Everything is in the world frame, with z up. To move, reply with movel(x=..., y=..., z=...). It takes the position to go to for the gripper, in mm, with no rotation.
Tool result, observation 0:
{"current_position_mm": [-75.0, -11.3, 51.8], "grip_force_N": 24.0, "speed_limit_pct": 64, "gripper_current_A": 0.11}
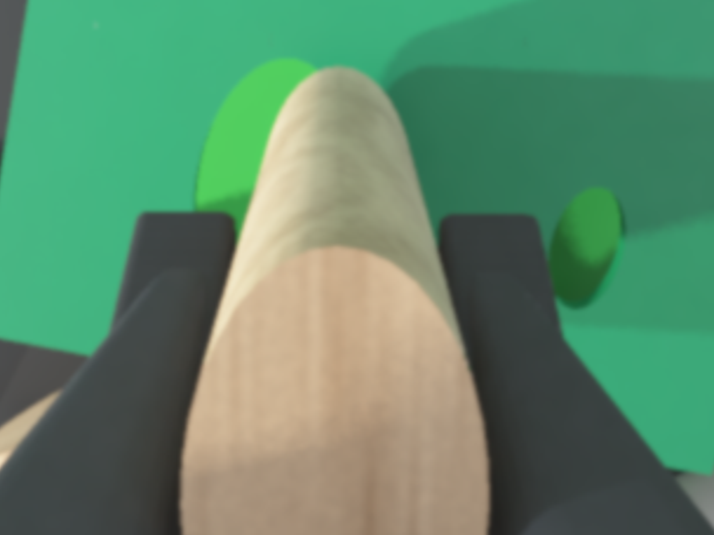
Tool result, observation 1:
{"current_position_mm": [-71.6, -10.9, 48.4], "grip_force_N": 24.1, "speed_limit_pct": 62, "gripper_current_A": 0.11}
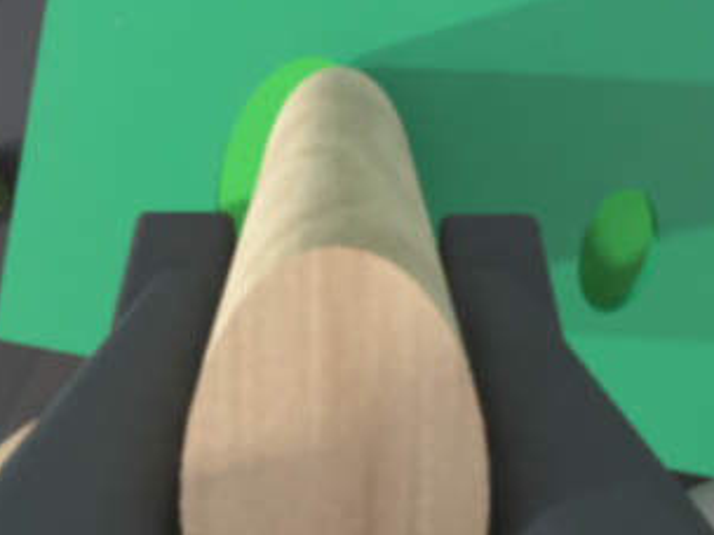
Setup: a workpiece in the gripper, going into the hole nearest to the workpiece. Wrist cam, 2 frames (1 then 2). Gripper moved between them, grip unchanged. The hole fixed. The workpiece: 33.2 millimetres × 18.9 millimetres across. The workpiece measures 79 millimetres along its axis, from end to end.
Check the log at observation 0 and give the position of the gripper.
[-75.0, -11.3, 51.8]
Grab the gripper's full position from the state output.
[-71.6, -10.9, 48.4]
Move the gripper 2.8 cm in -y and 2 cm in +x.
movel(x=-51.6, y=-38.9, z=48.4)
